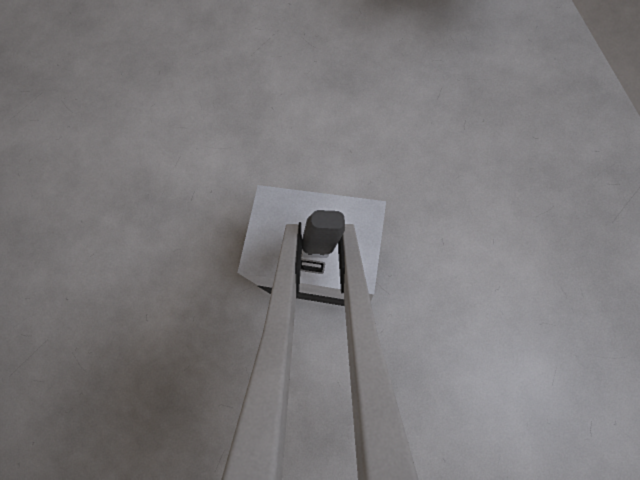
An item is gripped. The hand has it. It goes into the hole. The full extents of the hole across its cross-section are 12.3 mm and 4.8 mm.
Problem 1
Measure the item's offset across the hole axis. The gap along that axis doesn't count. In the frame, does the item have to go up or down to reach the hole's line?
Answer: It has to go down in the frame.

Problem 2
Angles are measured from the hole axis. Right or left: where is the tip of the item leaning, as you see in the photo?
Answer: left

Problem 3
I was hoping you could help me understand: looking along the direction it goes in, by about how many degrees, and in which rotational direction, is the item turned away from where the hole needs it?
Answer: 10° counterclockwise

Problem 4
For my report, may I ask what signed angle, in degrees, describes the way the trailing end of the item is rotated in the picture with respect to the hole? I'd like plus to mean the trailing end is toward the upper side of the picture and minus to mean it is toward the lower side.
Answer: +2°

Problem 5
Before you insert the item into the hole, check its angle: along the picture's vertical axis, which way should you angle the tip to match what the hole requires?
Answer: Up

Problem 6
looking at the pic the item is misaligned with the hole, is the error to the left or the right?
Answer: to the right

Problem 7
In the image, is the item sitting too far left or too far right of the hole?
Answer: Right
